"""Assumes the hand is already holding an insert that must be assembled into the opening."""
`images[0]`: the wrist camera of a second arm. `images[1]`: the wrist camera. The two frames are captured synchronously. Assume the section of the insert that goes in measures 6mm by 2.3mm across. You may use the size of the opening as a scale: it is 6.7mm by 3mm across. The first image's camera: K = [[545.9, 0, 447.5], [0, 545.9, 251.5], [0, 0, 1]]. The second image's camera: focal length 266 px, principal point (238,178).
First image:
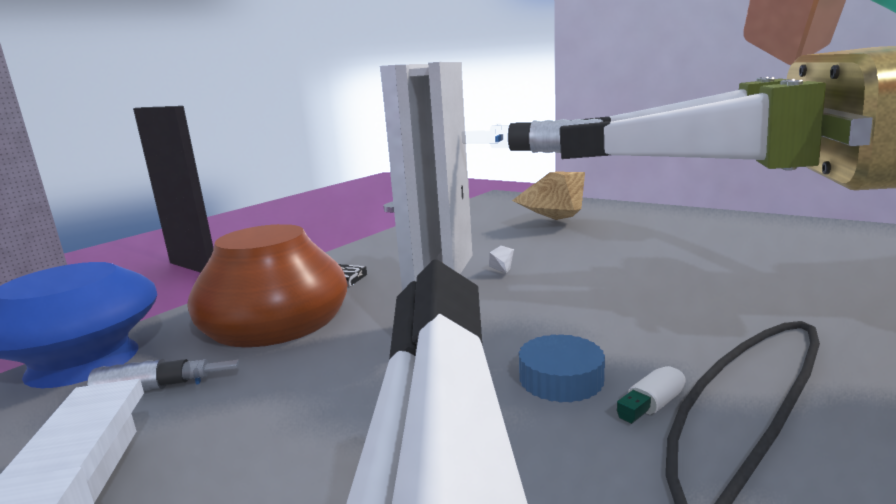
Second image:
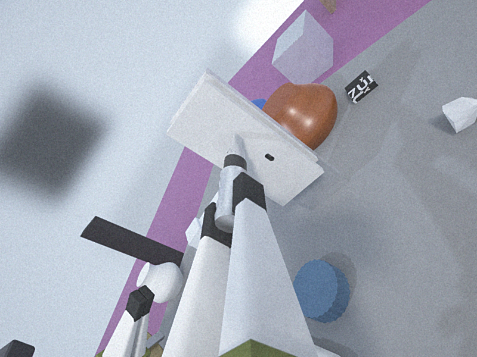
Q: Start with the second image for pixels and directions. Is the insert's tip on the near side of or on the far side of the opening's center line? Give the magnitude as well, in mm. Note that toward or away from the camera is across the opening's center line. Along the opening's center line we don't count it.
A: near side, 20.9 mm
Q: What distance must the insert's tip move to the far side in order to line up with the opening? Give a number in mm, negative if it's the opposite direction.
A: 20.9
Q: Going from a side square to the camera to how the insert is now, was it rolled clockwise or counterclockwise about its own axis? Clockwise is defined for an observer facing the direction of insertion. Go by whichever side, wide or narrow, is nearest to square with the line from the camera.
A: clockwise
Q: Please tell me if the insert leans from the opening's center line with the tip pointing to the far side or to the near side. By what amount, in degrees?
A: near side, 6.3 deg
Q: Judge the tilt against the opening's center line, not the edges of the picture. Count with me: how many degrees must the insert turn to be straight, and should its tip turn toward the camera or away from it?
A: 6.3 degrees, away from the camera.
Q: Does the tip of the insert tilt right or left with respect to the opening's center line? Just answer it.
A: right
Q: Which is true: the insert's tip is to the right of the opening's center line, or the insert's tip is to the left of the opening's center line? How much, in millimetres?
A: left, 17.6 mm
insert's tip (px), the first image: (462,137)
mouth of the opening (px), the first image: (462,192)
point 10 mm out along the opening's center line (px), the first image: (481,192)
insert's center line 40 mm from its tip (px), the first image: (543,136)
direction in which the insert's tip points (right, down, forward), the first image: [-0.92, -0.08, 0.40]
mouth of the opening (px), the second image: (269,157)
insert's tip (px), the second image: (237,136)
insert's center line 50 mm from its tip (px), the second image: (232,197)
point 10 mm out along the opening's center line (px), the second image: (271,166)
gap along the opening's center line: 1.8 mm
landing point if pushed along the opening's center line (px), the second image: (237,134)
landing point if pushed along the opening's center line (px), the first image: (459,137)
